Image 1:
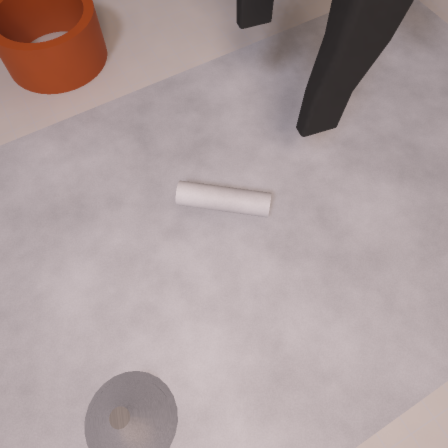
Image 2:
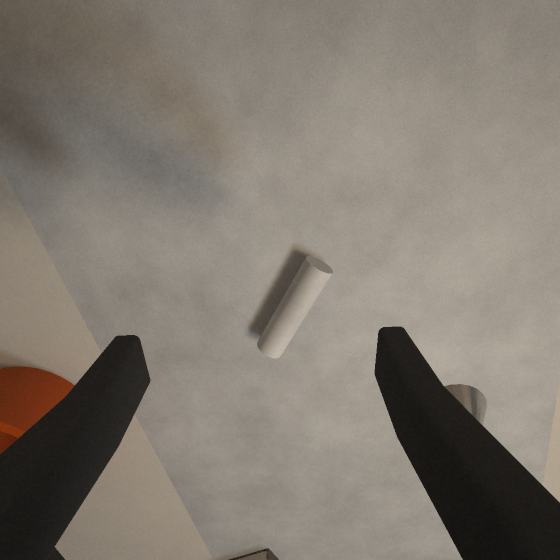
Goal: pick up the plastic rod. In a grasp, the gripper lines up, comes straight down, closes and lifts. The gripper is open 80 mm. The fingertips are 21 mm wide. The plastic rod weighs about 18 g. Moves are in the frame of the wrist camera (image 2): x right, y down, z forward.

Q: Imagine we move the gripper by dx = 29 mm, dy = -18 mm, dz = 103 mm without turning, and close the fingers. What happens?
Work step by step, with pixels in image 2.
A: Open fingertips: (251, 295) and (377, 291)
Their height above the table: 10 mm
Way in: clear.
The fingers overlap it by 9 mm from their tips.
Width at the pads: 30 mm
Once gripped, the pads press on it about 5° from head-on.
Weight: about 18 g
Center of mass: (293, 309), 13 mm horizontally from the middle of where it's gripped
The pads can hold that.
Answer: It's held firmly, and lifts cleanly.

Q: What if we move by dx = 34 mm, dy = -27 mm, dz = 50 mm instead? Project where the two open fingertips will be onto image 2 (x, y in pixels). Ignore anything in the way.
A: (253, 281) and (417, 276)

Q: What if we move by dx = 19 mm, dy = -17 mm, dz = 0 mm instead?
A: (198, 312) and (430, 305)

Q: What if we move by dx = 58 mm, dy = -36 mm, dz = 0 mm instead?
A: (313, 258) and (546, 249)

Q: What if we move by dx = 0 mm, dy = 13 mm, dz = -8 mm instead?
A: (136, 405) and (383, 398)
